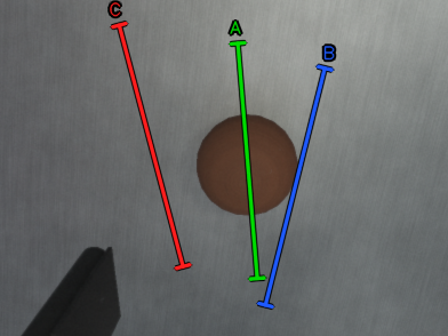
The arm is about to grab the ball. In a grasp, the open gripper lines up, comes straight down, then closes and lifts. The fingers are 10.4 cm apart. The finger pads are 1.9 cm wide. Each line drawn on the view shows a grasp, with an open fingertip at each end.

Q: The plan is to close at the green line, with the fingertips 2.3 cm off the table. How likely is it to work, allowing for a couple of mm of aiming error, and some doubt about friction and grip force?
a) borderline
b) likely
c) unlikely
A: b
